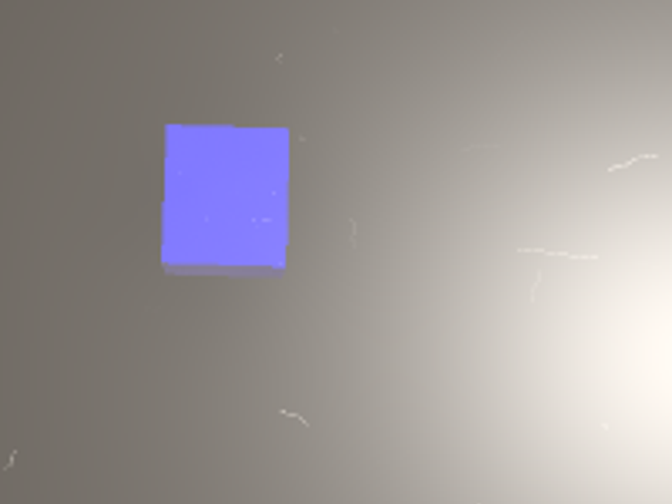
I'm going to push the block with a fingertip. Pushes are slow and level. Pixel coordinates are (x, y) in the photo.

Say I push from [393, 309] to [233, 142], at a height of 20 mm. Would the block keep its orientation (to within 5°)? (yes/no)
no
